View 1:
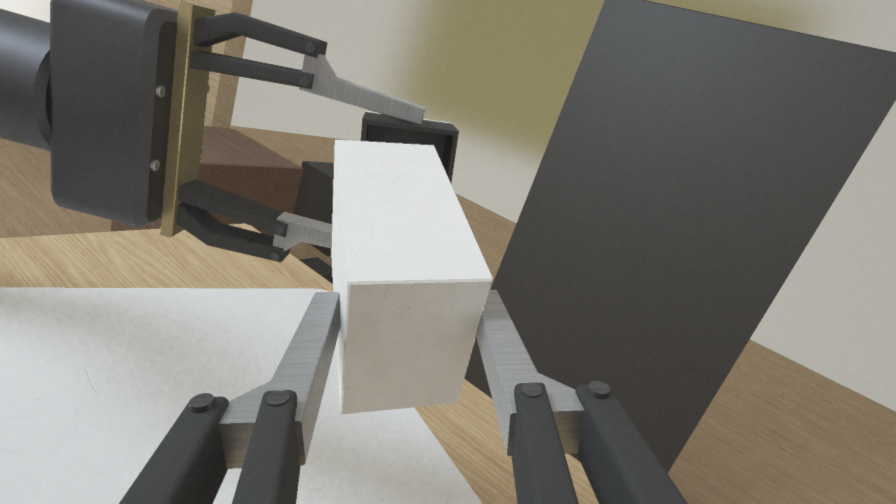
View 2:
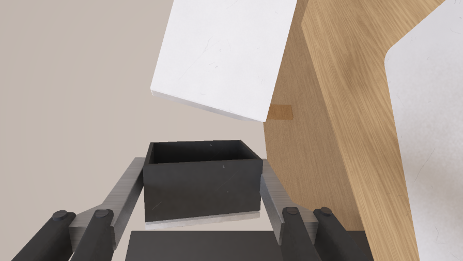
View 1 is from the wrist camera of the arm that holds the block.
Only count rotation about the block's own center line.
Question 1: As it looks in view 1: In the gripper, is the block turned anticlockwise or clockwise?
Clockwise
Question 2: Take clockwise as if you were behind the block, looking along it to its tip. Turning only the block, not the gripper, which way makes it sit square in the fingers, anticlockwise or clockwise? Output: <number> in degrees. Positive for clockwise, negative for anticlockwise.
-7
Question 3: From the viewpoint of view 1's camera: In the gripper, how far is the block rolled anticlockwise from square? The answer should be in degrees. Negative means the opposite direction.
-7
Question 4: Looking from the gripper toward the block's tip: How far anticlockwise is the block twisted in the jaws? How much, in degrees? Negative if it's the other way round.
-7
